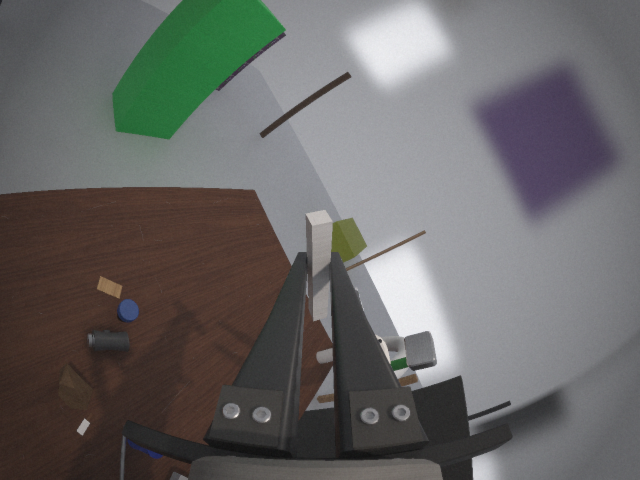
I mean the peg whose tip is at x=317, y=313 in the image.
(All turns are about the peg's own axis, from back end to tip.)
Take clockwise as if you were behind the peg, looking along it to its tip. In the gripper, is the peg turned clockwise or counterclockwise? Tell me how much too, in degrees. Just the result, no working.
20° counterclockwise
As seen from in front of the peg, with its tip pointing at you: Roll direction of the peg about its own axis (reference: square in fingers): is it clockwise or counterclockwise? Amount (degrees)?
20° clockwise
